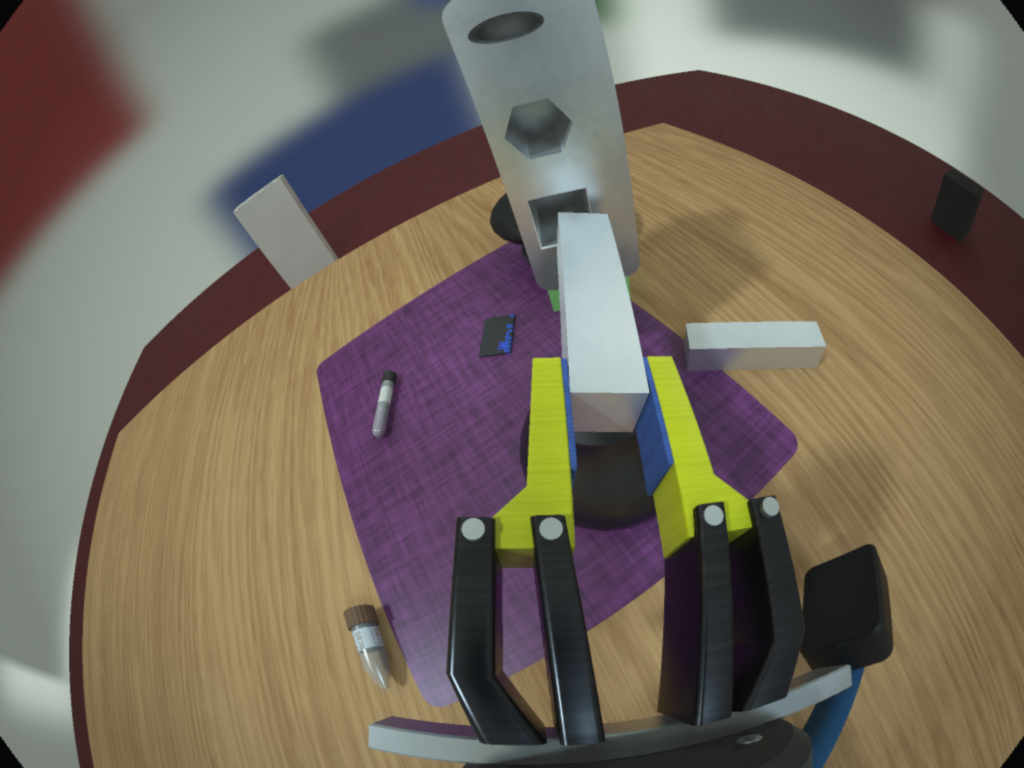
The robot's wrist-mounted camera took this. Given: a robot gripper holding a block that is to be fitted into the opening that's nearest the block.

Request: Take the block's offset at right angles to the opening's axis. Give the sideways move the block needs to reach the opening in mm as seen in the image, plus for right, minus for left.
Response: -6.5 mm
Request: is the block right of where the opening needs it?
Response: yes
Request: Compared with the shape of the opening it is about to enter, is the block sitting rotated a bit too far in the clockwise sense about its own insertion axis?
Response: Yes
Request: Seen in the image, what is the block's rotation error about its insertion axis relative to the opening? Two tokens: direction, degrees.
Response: clockwise 14
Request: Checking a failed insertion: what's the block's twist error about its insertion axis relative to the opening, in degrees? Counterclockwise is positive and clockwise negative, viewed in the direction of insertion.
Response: -14°
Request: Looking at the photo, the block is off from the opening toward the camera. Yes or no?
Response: No
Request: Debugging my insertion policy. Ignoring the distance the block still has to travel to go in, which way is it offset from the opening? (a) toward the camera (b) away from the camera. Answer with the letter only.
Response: b
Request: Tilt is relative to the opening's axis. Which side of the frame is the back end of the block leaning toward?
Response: Left
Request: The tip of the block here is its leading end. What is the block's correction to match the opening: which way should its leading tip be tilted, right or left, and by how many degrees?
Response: Left, 3 degrees
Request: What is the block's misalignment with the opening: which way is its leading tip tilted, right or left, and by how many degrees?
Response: Right, 3 degrees
